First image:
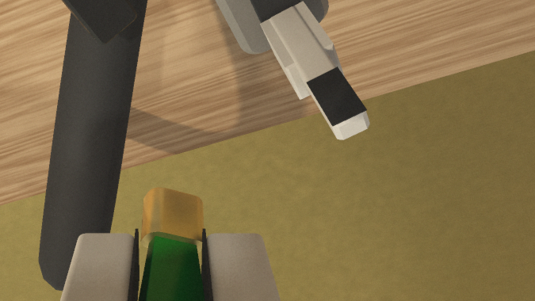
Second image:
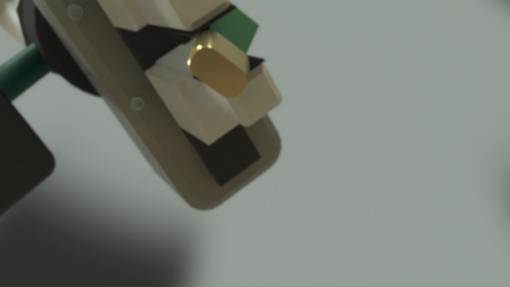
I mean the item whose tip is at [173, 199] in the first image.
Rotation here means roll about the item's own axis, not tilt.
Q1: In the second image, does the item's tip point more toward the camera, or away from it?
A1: Toward
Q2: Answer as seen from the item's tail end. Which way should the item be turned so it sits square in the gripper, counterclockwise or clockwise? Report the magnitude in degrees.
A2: Counterclockwise, 24°
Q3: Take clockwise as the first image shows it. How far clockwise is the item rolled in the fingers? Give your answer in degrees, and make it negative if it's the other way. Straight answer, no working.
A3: 24
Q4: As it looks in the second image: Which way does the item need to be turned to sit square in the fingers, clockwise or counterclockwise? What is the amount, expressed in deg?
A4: Clockwise, 24°
